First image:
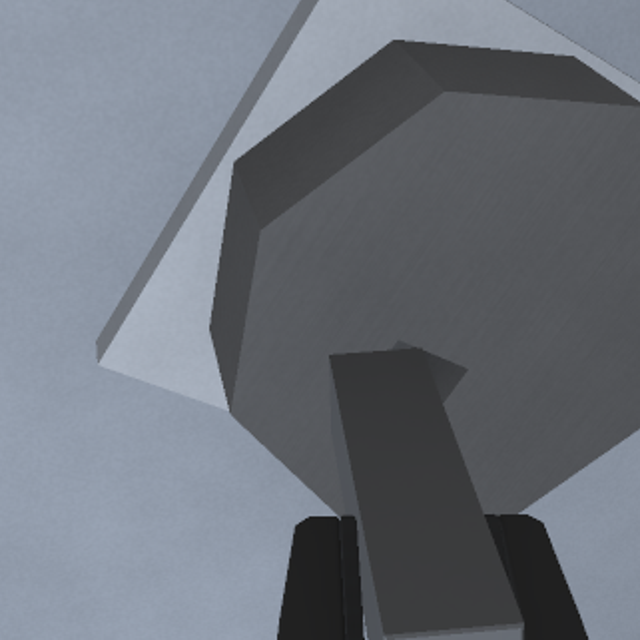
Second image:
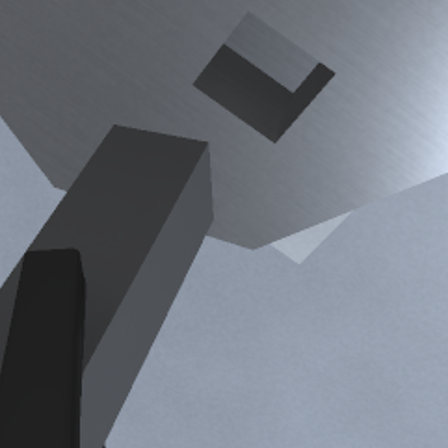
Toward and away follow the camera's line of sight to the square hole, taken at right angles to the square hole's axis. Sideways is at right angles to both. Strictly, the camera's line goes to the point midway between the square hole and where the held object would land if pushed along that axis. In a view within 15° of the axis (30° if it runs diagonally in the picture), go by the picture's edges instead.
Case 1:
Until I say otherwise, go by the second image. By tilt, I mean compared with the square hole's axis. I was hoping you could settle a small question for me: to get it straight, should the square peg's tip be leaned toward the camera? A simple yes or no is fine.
No

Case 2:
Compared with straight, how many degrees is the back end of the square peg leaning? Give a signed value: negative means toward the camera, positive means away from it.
+10°

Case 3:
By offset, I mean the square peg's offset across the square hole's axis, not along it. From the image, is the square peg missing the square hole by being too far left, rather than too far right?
Yes

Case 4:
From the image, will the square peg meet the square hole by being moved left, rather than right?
No

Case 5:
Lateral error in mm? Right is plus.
-5.4 mm

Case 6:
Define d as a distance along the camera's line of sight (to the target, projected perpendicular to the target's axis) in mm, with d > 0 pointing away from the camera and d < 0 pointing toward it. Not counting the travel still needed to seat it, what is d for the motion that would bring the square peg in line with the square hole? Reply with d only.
-10.7

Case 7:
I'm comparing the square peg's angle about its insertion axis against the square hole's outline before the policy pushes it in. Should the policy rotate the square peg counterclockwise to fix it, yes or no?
No.

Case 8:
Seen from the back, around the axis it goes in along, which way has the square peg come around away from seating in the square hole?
Counterclockwise

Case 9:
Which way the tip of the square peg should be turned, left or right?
It should be turned to the left.

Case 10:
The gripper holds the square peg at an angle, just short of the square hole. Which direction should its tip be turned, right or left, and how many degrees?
Left, 2 degrees
